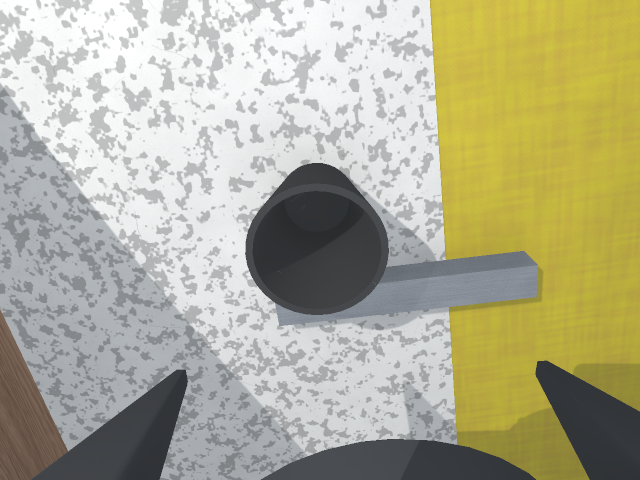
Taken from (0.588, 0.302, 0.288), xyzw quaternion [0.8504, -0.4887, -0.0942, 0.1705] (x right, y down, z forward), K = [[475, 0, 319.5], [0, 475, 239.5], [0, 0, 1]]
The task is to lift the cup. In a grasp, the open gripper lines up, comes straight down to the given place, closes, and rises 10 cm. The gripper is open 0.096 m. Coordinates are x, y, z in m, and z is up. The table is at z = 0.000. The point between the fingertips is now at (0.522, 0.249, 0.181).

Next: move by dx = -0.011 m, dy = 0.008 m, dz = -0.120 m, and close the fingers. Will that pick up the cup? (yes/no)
yes
